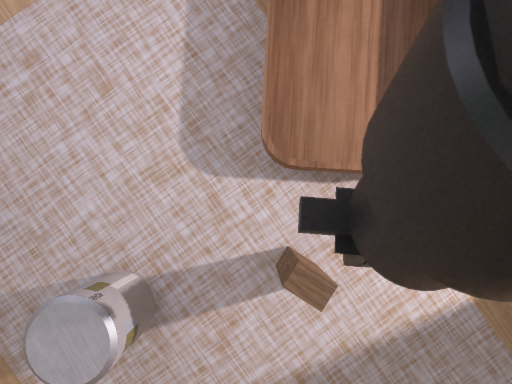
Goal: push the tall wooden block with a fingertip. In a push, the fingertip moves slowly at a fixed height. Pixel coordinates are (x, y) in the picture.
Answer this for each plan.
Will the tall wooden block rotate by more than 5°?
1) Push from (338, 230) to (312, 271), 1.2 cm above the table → Yes
